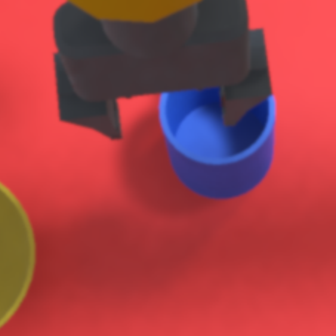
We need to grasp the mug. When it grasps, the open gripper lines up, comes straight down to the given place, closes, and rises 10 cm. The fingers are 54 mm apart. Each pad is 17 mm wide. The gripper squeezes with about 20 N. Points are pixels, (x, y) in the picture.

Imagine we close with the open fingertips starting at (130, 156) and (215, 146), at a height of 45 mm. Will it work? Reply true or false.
true
